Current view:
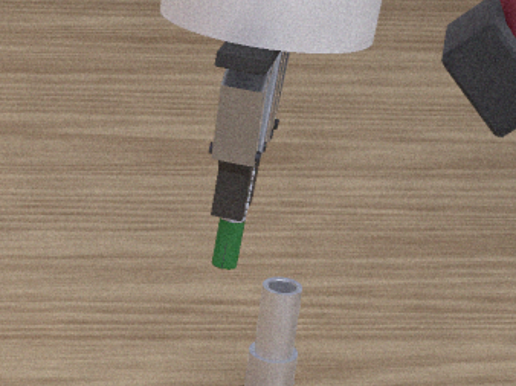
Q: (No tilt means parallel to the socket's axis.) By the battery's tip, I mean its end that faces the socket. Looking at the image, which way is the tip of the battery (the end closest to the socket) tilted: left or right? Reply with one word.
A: left
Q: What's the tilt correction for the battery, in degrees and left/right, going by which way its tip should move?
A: 3.4° right
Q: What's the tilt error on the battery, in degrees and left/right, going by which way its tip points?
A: 3.4° left
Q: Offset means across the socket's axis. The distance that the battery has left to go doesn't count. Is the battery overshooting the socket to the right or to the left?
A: left
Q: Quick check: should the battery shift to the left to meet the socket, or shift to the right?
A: It should shift to the right.
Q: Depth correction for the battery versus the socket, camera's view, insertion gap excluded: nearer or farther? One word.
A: nearer
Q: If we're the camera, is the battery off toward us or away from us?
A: away from us
